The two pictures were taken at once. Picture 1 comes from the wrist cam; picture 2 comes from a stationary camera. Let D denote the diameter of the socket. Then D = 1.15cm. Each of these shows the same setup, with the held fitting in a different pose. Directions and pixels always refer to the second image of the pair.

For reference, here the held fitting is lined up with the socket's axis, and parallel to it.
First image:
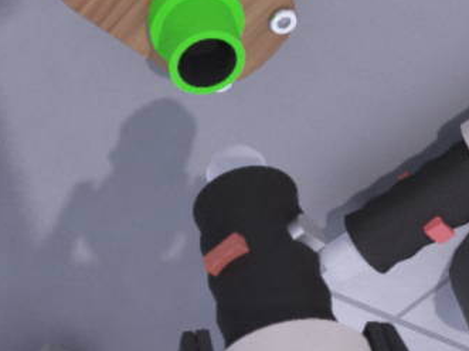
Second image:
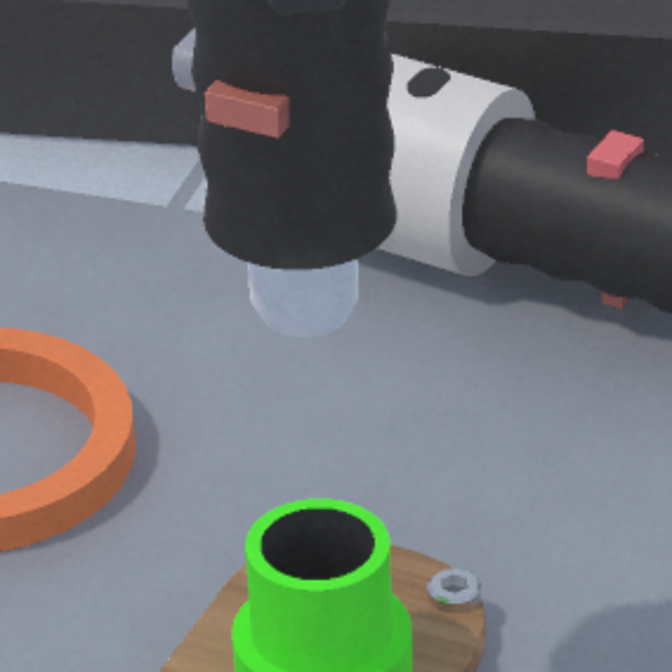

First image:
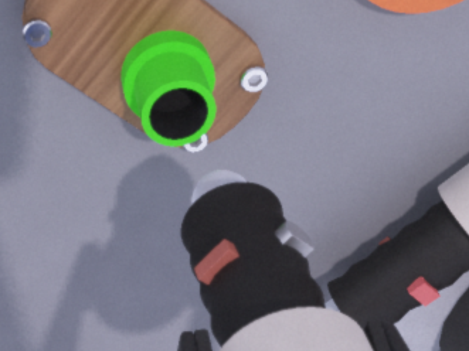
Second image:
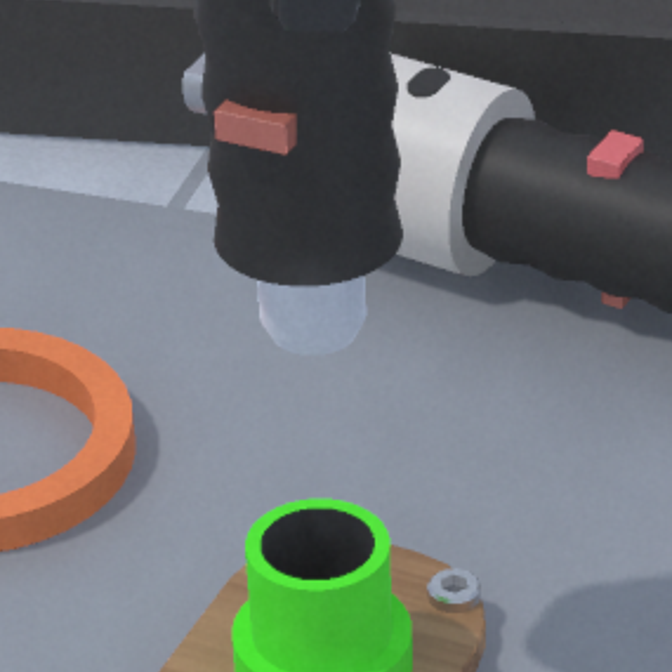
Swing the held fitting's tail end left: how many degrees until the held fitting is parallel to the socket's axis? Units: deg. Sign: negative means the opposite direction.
-0.4
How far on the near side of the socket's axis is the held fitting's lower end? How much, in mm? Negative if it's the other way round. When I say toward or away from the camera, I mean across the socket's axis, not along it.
-3.5
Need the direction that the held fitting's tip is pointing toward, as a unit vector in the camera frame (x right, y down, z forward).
[-0.01, 0.73, 0.68]

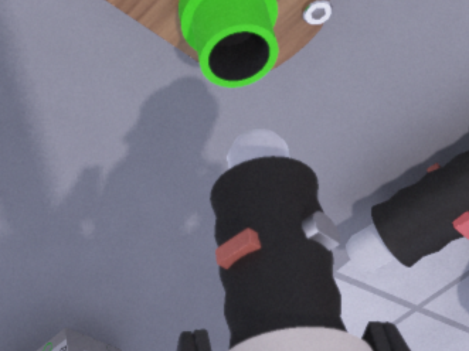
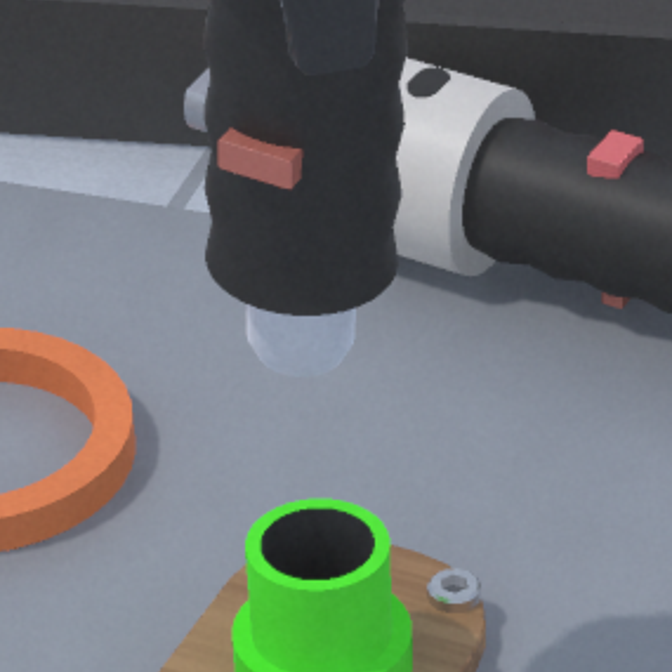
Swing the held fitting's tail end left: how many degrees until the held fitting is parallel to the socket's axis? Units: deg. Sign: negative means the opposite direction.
3.3
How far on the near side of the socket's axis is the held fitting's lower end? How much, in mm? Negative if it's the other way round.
1.3
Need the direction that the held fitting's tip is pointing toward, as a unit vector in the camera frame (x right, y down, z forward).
[-0.08, 0.68, 0.73]
